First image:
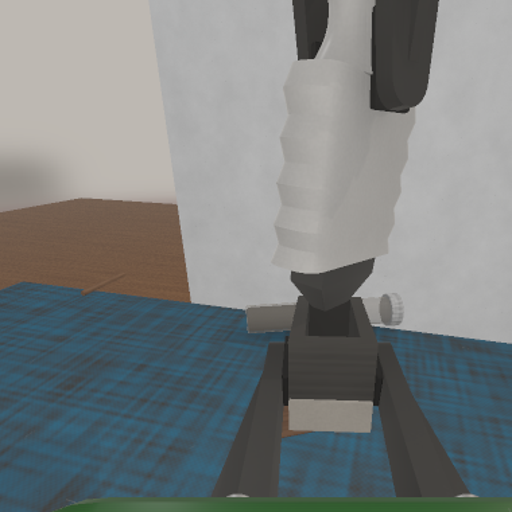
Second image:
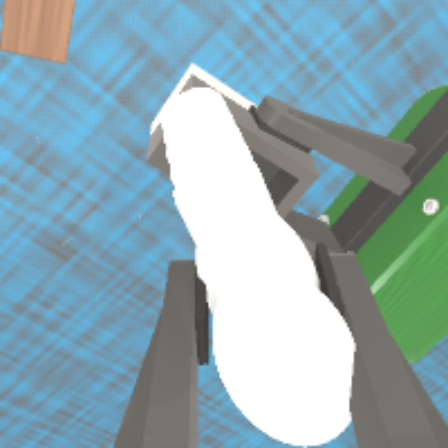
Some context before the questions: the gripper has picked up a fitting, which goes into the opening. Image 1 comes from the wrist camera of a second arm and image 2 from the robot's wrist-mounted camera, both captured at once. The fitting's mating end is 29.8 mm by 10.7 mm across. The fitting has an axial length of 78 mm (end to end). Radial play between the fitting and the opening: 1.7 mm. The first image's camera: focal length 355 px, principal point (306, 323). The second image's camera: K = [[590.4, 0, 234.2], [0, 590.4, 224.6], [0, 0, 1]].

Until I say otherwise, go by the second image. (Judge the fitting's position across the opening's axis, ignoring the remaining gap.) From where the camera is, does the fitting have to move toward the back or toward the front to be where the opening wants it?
back
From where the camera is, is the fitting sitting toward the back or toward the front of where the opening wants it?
front
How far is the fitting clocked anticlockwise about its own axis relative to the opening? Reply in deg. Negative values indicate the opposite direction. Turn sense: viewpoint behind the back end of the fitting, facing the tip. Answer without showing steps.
-33.9
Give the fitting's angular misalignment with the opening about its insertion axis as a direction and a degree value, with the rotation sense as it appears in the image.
clockwise 33.9 deg
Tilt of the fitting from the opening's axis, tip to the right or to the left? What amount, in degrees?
Left, 6.2 degrees
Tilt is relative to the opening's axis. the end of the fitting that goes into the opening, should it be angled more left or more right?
right
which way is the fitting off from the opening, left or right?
left
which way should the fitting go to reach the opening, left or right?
right
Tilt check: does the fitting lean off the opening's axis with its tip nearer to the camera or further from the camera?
Further
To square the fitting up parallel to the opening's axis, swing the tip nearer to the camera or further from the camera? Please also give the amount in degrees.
Nearer, 2.3 degrees
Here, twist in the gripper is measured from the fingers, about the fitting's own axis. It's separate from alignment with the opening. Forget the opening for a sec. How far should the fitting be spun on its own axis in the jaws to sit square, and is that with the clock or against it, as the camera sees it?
19.8 degrees with the clock
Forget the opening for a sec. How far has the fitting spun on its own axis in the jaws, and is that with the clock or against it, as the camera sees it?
19.8 degrees against the clock
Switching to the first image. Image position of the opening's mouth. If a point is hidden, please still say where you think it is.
(330, 315)
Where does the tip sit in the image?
(330, 303)
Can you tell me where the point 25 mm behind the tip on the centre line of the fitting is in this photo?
(342, 222)
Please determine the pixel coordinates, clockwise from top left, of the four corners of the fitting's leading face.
(312, 306), (335, 297), (347, 301), (325, 311)
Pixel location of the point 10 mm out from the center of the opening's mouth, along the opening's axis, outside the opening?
(332, 282)
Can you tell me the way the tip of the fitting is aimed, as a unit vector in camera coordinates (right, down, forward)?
[-0.11, 0.91, 0.40]
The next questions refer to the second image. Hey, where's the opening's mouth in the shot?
(234, 169)
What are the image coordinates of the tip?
(216, 160)
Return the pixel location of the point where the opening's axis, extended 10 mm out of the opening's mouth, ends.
(237, 186)
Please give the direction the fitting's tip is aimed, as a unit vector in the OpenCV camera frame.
[-0.17, -0.48, 0.86]
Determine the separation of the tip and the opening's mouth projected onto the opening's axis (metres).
0.002 m
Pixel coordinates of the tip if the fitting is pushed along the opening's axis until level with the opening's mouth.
(215, 157)
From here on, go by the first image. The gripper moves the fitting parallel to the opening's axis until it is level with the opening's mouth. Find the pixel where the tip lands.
(330, 309)
